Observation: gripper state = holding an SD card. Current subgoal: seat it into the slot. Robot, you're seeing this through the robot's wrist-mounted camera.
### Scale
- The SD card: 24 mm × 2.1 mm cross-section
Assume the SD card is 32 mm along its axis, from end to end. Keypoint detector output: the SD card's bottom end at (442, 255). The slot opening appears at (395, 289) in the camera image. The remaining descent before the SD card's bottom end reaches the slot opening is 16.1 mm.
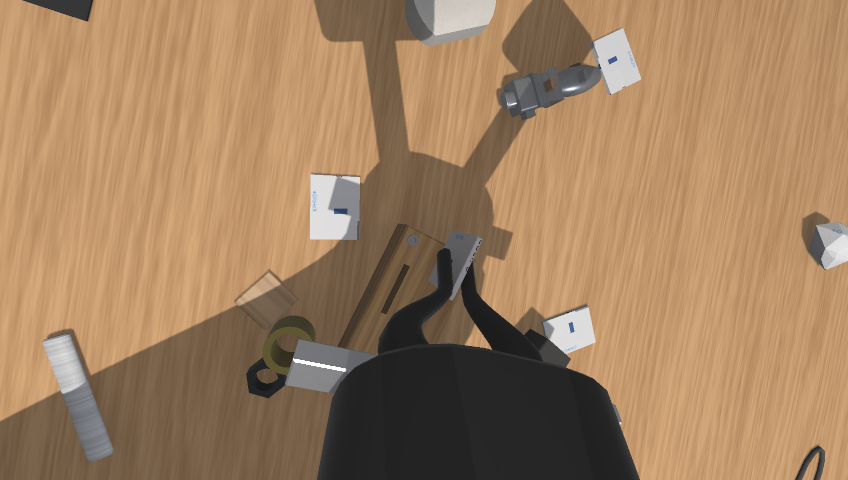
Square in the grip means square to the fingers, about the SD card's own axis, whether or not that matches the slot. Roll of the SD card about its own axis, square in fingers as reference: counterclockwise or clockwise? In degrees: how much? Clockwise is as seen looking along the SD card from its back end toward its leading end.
Clockwise, 8.9 degrees
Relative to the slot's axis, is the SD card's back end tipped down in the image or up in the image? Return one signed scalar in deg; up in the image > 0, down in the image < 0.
-2.2
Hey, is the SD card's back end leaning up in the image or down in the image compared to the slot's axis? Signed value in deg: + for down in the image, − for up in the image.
2.2
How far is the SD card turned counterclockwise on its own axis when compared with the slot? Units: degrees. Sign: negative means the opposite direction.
0.9
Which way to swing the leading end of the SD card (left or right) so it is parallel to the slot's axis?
Left
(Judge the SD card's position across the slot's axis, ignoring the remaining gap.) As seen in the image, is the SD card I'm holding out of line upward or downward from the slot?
upward
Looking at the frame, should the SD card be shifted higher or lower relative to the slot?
Lower
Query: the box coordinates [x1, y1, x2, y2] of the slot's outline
[380, 263, 410, 314]
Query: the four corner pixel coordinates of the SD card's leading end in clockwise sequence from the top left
(452, 229), (456, 231), (432, 281), (428, 279)
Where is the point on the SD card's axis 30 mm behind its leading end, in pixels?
(463, 267)
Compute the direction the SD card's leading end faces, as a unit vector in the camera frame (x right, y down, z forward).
[-0.20, -0.10, 0.97]
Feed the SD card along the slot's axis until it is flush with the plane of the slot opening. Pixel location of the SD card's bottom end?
(432, 252)
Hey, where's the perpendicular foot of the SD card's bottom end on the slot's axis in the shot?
(401, 296)
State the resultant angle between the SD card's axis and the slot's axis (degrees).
3.3 degrees
